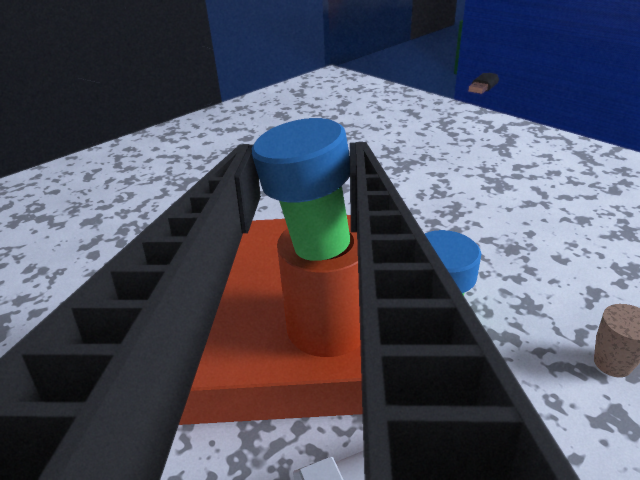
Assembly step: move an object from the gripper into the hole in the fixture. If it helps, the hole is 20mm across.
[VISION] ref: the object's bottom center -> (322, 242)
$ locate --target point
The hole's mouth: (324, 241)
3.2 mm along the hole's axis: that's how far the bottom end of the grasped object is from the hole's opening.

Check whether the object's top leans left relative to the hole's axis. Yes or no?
Yes
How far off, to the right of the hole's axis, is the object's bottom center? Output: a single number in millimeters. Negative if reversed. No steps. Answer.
-0.6
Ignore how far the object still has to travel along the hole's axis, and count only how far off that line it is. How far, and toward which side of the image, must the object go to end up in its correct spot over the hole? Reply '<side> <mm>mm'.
right 0.6mm
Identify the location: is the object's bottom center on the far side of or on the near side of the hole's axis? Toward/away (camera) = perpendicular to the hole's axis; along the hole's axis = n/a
Near side
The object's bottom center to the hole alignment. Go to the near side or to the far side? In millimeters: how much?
5.1 mm to the far side
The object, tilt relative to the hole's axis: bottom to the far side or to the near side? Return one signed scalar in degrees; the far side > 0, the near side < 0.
-1
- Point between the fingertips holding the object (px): (303, 170)
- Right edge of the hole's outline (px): (353, 239)
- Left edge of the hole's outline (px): (294, 242)
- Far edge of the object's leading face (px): (321, 226)
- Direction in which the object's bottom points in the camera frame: [0.19, 0.80, 0.57]
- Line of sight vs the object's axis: 55 degrees
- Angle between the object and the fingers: 84 degrees
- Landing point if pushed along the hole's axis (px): (322, 250)
